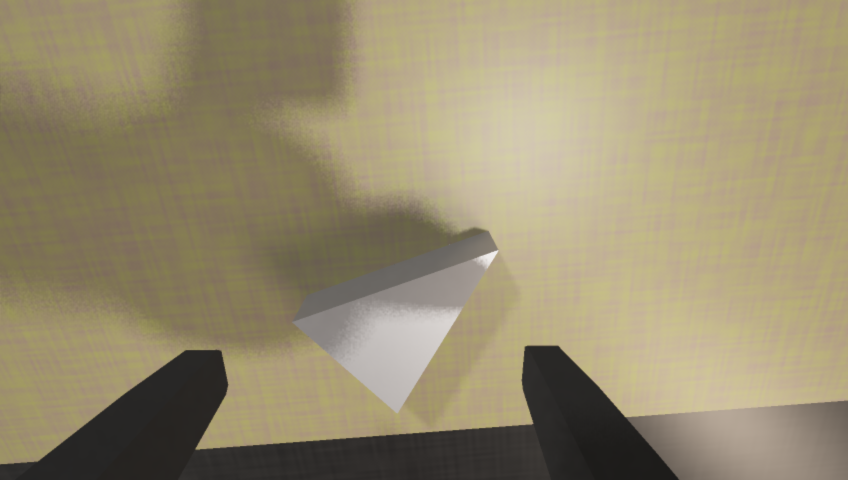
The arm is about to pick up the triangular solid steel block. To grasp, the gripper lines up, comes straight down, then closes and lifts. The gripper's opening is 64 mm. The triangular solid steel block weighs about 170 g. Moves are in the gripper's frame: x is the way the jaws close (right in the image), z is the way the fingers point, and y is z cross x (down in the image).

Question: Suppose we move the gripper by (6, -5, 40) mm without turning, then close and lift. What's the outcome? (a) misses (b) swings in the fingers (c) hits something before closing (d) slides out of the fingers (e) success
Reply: e
